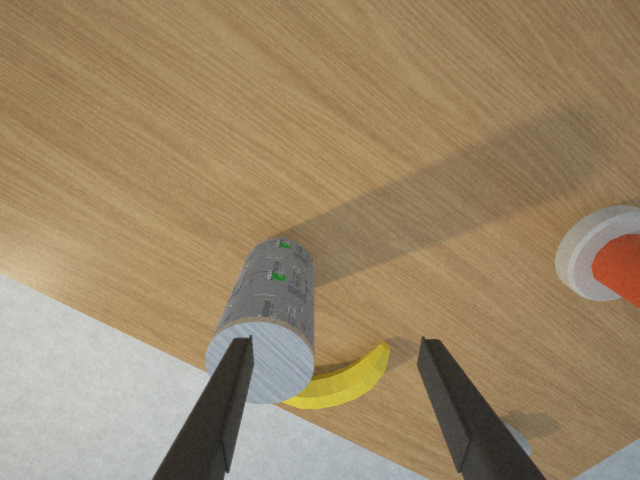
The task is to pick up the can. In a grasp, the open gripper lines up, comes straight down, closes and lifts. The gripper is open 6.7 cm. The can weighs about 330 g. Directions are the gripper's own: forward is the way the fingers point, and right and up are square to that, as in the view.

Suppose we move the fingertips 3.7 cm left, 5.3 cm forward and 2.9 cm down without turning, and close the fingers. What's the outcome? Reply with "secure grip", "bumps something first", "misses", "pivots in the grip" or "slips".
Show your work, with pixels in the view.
Open fingertips: (208, 323) and (322, 324)
Their height above the table: 11.7 cm
Way in: clear.
The fingers overlap it by 0.5 cm from their tips.
They meet a corner or a slope.
That's too steep for friction to hold.
Answer: slips
